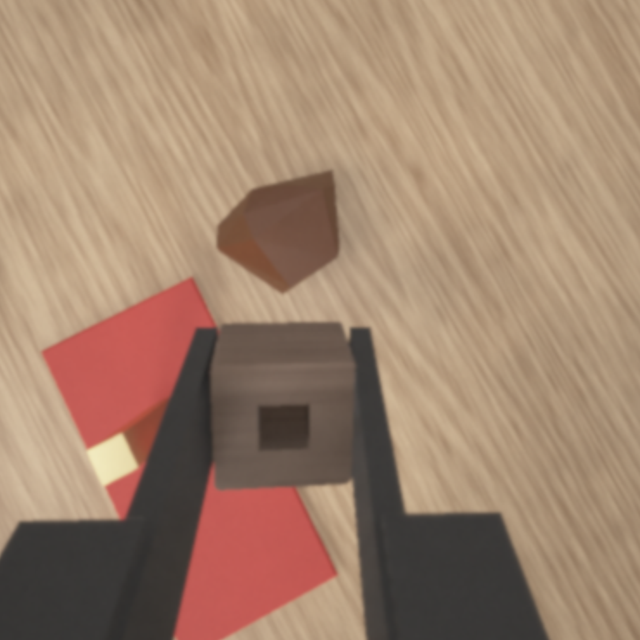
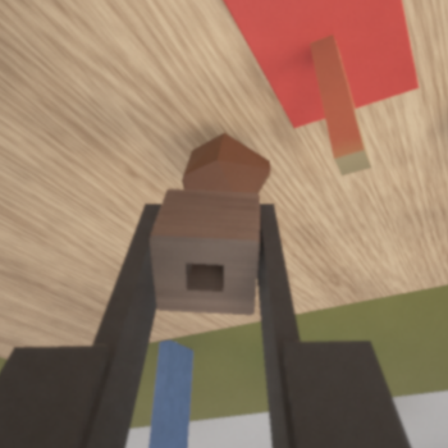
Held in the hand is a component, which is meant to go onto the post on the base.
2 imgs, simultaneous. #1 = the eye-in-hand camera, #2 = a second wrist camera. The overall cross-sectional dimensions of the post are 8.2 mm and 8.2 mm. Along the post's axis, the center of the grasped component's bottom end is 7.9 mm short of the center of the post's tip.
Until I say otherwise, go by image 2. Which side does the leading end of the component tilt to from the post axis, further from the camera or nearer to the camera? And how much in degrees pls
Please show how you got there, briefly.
If it were straight, the component would be seen about 60° from end-on
It's seen about 40° from end-on
Its tail end leans 60 - 40 = 20° nearer to the camera, so its leading end points further from the camera
Answer: Further, 20 deg
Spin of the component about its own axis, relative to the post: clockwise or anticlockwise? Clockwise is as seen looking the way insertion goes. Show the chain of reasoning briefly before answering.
Across its leading end, its midline runs from [168, 224] to [257, 229]
Matched to the post, that would run from [174, 240] to [253, 212]
So it's rolled about 27° clockwise
Answer: Clockwise
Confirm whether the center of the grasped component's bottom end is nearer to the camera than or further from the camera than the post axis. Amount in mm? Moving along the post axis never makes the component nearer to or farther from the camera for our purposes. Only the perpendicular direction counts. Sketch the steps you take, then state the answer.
Image 2: leading end at [213, 226], post at [353, 163]
Image 1: leading end at [281, 377], post at [112, 459]
Let g be the gap along the axis, d the offset away from image 2's camera, and s the offset to the right in image 2
s ≈ -39.1 mm
In image 2 it looks 8.8 mm out along the axis: 0.8 g + 0.58 d + 0.13 s = 8.8
In image 1 it looks 9.6 mm across the axis (down is positive): -0.85 d - 0.53 s = 9.6
Solving: g = 7.9 mm, d = 13.1 mm
Answer: Further, 13.1 mm
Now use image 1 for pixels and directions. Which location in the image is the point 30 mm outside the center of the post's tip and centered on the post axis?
[48, 513]
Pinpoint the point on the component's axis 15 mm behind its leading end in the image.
[283, 416]
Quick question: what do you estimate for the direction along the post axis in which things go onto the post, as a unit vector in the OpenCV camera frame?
[-0.05, 0.08, 1.00]
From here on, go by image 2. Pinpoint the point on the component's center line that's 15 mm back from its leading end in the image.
[206, 266]
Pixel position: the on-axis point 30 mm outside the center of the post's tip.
[379, 272]
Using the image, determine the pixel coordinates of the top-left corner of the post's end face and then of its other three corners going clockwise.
[333, 159], [364, 149], [371, 167], [341, 176]
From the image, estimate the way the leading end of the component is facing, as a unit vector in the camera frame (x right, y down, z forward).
[0.02, -0.48, 0.88]
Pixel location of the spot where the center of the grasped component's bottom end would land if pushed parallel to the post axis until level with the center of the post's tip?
[213, 202]
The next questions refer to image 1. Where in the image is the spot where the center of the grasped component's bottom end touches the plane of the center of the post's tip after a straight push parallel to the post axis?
[283, 371]
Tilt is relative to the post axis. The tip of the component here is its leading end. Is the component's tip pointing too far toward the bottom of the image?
No
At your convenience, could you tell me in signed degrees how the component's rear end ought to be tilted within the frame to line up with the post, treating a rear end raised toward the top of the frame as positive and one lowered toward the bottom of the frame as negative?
+20°
